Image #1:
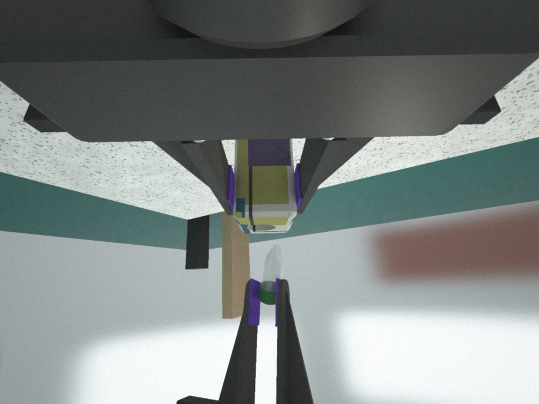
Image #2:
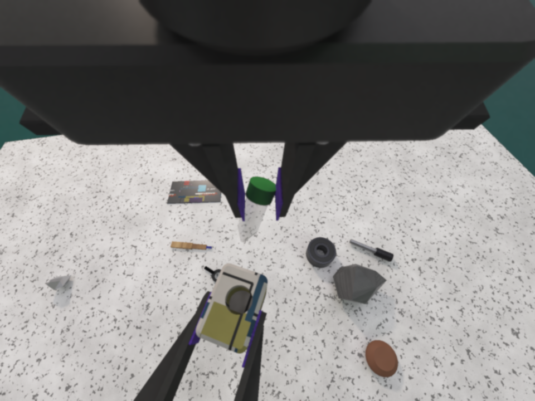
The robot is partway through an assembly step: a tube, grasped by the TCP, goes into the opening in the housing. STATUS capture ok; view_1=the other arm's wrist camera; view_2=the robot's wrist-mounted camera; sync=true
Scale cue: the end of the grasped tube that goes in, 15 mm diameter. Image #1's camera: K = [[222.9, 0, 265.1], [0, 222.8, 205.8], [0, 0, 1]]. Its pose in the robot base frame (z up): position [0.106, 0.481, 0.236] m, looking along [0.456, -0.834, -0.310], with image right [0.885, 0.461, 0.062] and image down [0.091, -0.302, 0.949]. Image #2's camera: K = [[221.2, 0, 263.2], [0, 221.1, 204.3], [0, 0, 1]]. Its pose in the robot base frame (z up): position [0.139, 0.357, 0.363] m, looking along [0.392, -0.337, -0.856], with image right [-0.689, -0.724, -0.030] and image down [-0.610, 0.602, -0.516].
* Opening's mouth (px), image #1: [261, 227]
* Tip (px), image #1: [277, 243]
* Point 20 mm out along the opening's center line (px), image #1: [261, 260]
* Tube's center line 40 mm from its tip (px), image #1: [270, 288]
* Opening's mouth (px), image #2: [238, 299]
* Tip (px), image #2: [242, 240]
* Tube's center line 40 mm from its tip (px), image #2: [259, 195]
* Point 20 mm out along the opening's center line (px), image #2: [235, 294]
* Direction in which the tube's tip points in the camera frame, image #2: [-0.31, 0.81, 0.50]
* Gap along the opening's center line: 5.0 mm
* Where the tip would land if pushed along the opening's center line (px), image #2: [243, 243]
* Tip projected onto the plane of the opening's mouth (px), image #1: [277, 237]

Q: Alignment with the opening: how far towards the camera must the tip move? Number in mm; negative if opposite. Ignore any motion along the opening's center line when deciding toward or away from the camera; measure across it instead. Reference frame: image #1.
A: +37.9

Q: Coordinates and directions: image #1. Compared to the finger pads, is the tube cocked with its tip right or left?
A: Right

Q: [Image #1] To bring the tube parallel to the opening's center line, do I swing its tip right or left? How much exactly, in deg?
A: Left, 9.1°

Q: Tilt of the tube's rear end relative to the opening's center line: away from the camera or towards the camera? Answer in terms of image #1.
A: Away

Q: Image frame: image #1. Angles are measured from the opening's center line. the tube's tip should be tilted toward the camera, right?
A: no

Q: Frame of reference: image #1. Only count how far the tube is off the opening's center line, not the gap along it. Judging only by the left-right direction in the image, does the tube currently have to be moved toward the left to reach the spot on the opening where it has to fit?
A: Yes

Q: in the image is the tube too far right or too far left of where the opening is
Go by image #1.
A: too far right
